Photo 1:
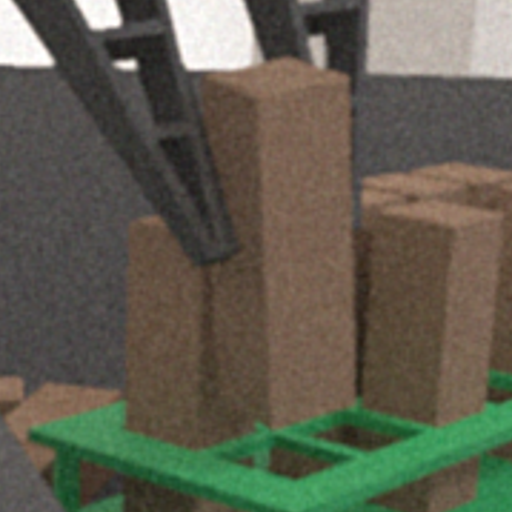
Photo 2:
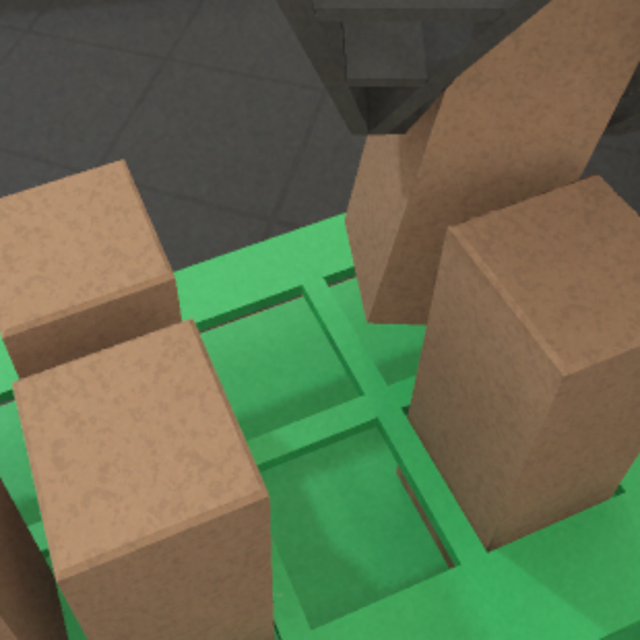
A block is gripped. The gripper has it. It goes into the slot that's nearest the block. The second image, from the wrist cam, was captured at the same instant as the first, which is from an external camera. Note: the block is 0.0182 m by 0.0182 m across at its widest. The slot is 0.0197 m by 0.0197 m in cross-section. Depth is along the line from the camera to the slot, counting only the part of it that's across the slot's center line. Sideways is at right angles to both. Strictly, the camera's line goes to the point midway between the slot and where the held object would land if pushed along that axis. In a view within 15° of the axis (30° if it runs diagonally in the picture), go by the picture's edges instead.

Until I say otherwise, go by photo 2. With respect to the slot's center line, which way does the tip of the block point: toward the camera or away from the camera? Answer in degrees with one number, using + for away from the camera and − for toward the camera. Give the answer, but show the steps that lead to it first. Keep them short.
If it were straight, the block would be seen about 36° from end-on
It's seen about 43° from end-on
Its tail end leans 43 - 36 = 7° away from the camera, so its tip points toward the camera
Answer: -7
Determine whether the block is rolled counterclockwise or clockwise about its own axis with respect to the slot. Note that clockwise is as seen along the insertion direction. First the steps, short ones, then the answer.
Across its tip, its midline runs from x=357, y=271 to x=478, y=275
Matched to the slot, that would run from x=364, y=287 to x=469, y=259
So it's rolled about 19° clockwise
Answer: Clockwise
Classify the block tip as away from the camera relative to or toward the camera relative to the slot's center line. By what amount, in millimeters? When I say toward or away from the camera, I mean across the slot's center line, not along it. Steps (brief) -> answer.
Photo 2: tip at x=418, y=273, slot at x=412, y=306
Photo 1: tip at x=286, y=403, slot at x=284, y=457
Let g be the gap along the axis, d the offset away from photo 2's camera, and s the offset to the right in photo 2
s ≈ -0.1 mm
In photo 2 it looks 4.7 mm out along the axis: 0.56 g + 0.83 d = 4.7
In photo 1 it looks 9.9 mm out along the axis: 0.95 g - 0.3 d - 0.08 s = 9.9
Solving: g = 10.1 mm, d = -1.1 mm
Answer: Toward, 1.1 mm
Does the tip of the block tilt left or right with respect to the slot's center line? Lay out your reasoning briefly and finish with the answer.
Tip at x=418, y=273
30 mm back along its center line: x=479, y=111
If it were straight, that would be at x=445, y=122
The difference has a component of 31.6 px right
At about 9.01 px/mm, that's 31.6 / 9.01 = 3.5 mm
Its tail end leans asin(3.5 / 30) = 7° that way, so its tip points left
Answer: Left
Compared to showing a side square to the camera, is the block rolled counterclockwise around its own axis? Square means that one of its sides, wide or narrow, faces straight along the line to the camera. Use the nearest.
Yes
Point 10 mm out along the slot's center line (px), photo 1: x=287, y=405
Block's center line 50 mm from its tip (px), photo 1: x=276, y=137
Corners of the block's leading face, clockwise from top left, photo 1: x=223, y=400, x=299, y=377, x=351, y=406, x=272, y=431
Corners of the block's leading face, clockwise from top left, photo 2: x=347, y=225, x=461, y=229, x=496, y=326, x=369, y=322
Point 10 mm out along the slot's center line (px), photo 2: x=419, y=266
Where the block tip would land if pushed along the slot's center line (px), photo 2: x=410, y=313
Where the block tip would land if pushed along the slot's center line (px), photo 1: x=283, y=455
